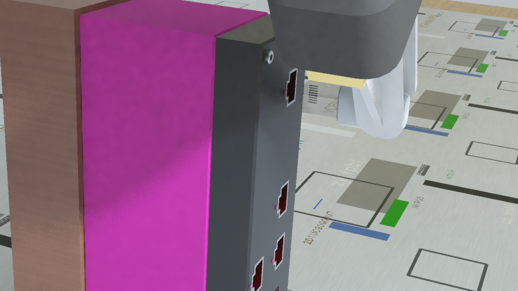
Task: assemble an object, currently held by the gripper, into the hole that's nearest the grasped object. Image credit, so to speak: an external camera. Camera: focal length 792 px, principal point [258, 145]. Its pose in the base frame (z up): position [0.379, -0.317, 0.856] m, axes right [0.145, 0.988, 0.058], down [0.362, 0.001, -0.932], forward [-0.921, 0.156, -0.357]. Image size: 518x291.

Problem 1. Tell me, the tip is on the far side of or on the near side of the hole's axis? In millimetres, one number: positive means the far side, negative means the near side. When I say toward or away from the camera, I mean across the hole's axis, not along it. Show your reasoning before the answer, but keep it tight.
Tip at [305, 95], hole at [292, 86]
Gap along the axis ≈ 5.0 mm
Pushed straight in, it lands at [293, 93]
Its miss has a component of 2.3 px to the far side
Scale that way ≈ 0.8 px/mm
Offset = 2.3 / 0.8 = 2.9 mm
Answer: 2.9
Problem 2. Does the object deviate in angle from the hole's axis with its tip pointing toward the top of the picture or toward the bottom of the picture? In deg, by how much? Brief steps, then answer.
Tip at [305, 95]
30 mm back along its center line: [379, 107]
If it were straight, that would be at [379, 108]
The difference has a component of 1.6 px toward the top of the picture
At about 2.62 px/mm, that's 1.6 / 2.62 = 0.6 mm
Its tail end leans asin(0.6 / 30) = 1° that way, so its tip points toward the bottom of the picture
Answer: 1° down
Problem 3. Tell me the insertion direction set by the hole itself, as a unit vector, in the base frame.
[-0.52, -0.86, 0.00]
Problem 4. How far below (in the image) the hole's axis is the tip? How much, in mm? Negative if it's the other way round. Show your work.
Tip at [305, 95], hole at [292, 86]
Gap along the axis ≈ 5.0 mm
Pushed straight in, it lands at [293, 93]
Its miss has a component of 6.7 px toward the bottom of the picture
Scale that way ≈ 2.54 px/mm
Offset = 6.7 / 2.54 = 2.6 mm
Answer: 2.6
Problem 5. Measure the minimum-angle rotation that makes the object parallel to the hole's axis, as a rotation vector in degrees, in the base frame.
[-1, 0, -1]
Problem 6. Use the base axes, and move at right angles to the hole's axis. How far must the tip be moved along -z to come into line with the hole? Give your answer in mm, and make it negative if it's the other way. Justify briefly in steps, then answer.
Move toward the bottom of the picture ≈ -2.6 mm, along [0.26, -0.16, -0.95]
Move to the far side ≈ -2.9 mm, along [-0.82, 0.49, -0.30]
z: -2.6 × -0.95 + -2.9 × -0.3 = 3.3 mm
Answer: -3.3
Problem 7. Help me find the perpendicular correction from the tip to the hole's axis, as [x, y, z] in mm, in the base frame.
[1.7, -1.0, 3.4]
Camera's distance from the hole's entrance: 31.2 cm
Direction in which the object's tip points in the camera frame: [-0.93, -0.17, 0.32]
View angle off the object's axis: 74°
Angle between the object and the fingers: 90°
